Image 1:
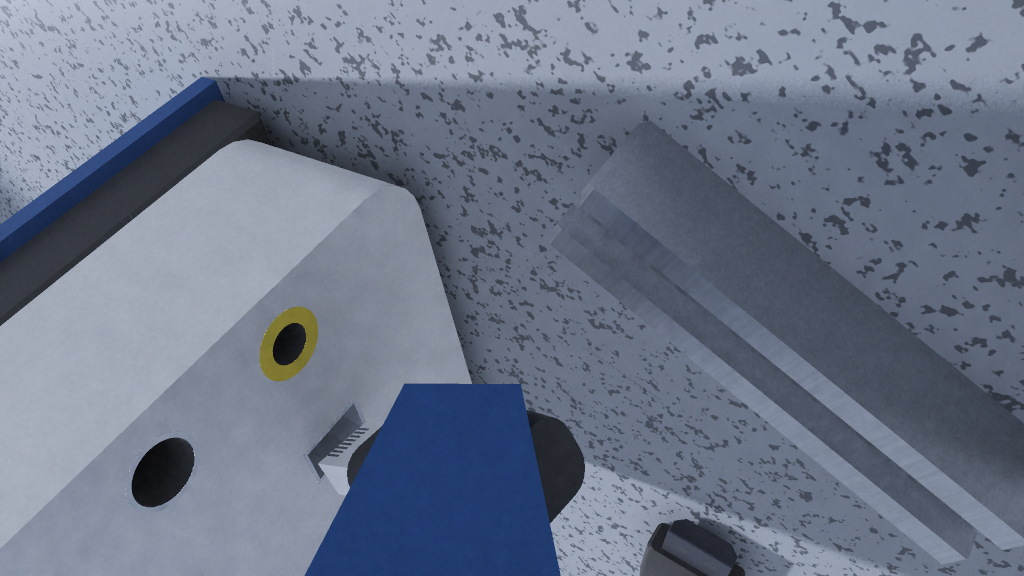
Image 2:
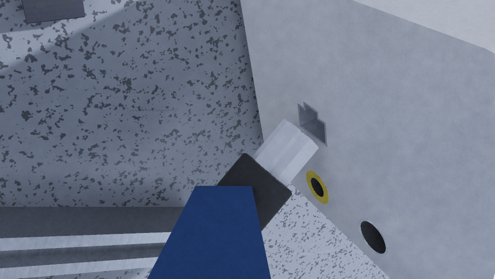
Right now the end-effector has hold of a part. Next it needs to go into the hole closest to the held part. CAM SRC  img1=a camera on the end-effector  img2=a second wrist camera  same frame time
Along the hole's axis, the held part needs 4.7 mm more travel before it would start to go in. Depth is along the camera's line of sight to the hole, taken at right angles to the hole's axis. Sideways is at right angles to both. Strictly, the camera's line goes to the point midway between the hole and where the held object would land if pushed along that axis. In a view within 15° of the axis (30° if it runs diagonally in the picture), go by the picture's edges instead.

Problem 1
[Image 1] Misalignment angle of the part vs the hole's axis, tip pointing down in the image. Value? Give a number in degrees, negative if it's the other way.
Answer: 10
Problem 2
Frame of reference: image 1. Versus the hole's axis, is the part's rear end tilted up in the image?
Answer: yes
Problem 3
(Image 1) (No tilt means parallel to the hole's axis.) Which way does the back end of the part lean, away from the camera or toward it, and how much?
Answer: Toward the camera, 30 degrees.
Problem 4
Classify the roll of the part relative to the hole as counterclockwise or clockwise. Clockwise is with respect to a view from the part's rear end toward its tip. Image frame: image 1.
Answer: clockwise
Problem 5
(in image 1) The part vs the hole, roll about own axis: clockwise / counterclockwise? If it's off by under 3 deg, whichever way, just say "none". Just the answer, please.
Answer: clockwise
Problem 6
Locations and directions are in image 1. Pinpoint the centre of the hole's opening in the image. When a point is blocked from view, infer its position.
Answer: [336, 440]
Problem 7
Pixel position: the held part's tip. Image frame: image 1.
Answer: [352, 456]
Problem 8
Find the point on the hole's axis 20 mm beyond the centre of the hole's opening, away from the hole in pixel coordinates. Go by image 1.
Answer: [426, 486]
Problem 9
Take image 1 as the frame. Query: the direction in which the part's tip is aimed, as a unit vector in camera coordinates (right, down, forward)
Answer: [-0.61, 0.09, 0.78]
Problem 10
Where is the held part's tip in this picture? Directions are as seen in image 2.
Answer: [301, 132]
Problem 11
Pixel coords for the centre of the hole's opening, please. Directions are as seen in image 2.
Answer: [312, 124]
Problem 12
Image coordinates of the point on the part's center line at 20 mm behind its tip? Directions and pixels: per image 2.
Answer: [257, 185]
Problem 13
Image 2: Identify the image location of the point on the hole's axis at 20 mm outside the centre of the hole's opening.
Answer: [254, 152]
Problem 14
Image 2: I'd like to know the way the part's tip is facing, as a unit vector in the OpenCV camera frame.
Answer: [0.64, -0.77, -0.01]
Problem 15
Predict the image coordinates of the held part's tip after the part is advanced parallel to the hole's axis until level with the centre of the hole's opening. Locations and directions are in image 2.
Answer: [314, 126]
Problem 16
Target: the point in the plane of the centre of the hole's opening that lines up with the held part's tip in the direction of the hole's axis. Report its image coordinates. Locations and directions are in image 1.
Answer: [332, 446]
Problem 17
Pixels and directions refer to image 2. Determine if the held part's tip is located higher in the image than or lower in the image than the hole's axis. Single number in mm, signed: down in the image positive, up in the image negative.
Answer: 0.7
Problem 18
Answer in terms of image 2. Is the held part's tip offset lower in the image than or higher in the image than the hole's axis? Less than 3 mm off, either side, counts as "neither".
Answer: neither
